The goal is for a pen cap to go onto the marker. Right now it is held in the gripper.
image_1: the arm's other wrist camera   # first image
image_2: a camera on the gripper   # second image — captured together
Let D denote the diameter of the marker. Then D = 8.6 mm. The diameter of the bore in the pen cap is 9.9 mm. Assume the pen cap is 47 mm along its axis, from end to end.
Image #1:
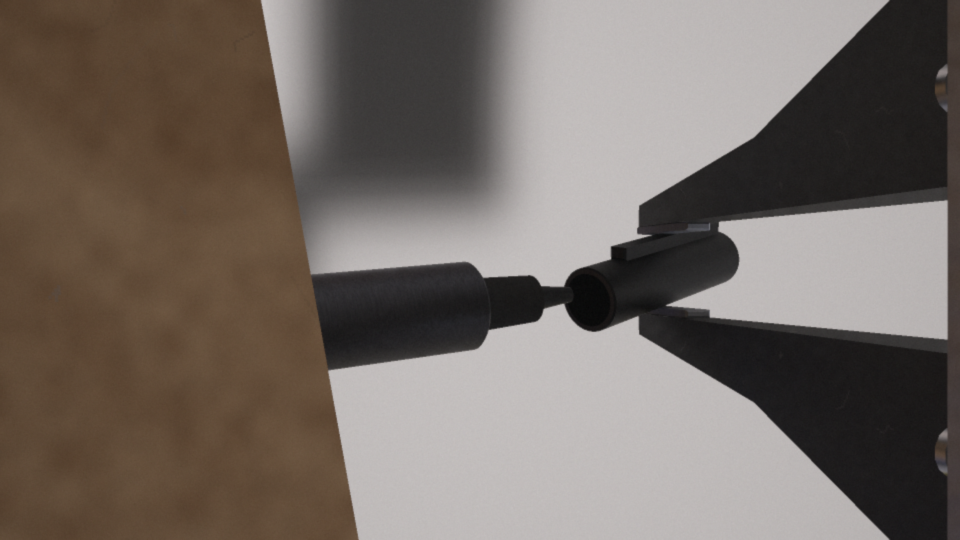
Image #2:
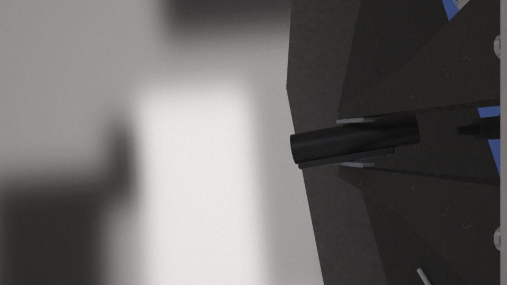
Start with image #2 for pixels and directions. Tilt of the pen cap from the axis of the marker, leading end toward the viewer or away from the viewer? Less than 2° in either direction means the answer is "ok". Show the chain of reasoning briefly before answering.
If it were straight, the pen cap would be seen about 67° from end-on
It's seen about 84° from end-on
Its back end leans 84 - 67 = 17° away from the viewer, so its leading end points toward the viewer
So: toward

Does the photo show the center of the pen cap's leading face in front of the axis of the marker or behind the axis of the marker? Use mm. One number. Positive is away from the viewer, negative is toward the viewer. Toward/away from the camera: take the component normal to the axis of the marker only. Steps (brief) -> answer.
Image #2: leading end at (416, 127), marker at (456, 130)
Image #1: leading end at (588, 300), marker at (569, 294)
Let g be the gap along the axis, d the offset away from image #2's camera, and s the offset downward in image #2
s ≈ -2.3 mm
In image #2 it looks 13.4 mm out along the axis: 0.88 g + 0.47 d = 13.4
In image #1 it looks 3.3 mm out along the axis: 0.83 g - 0.56 d + 0.05 s = 3.3
Solving: g = 10.3 mm, d = 9.2 mm
So: 9.2

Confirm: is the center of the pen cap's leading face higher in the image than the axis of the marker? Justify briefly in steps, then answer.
Leading end at (416, 127), marker at (456, 130)
Gap along the axis ≈ 10.3 mm
Pushed straight on, it lands at (443, 125)
Its miss has a component of 6.3 px toward the top of the picture
Scale that way ≈ 2.73 px/mm
Offset = 6.3 / 2.73 = 2.3 mm
So: yes
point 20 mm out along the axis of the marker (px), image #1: (661, 284)
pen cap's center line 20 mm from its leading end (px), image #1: (647, 280)
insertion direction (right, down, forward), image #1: [-0.88, 0.08, -0.47]
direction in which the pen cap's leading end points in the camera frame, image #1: [-0.69, 0.18, -0.70]
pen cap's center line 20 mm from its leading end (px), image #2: (362, 137)
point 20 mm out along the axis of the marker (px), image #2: (401, 135)
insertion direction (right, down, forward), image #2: [1.00, -0.08, 0.04]
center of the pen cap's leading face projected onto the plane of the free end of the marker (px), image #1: (540, 305)
